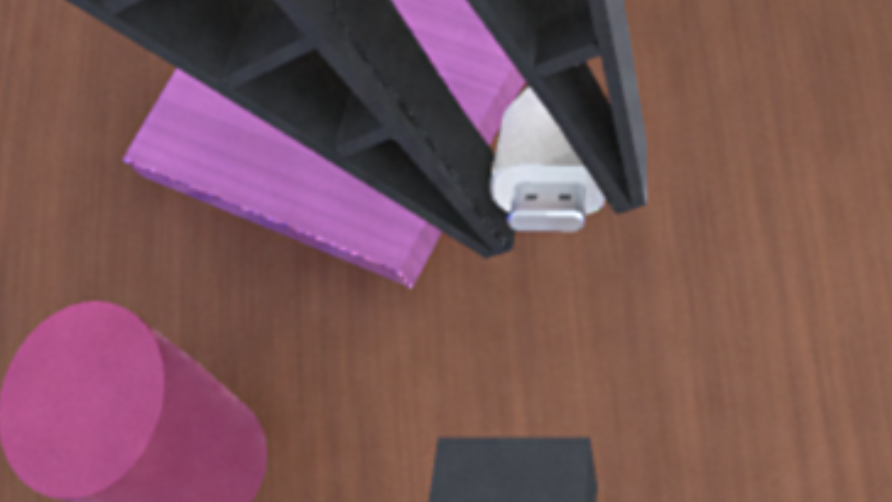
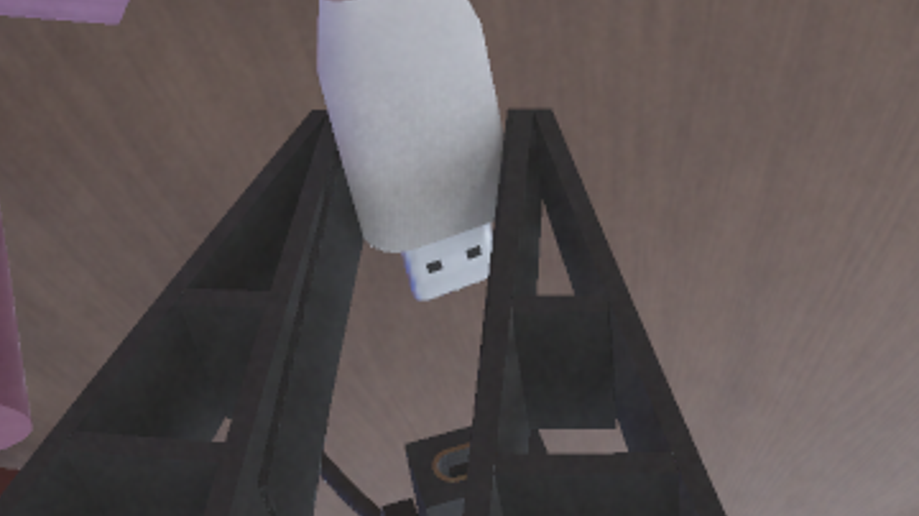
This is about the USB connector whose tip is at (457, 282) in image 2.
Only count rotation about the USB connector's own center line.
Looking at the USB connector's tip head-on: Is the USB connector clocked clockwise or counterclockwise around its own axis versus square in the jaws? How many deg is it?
clockwise, 26°

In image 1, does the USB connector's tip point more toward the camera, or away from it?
toward

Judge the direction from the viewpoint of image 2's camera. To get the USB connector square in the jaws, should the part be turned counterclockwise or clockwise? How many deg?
clockwise, 26°
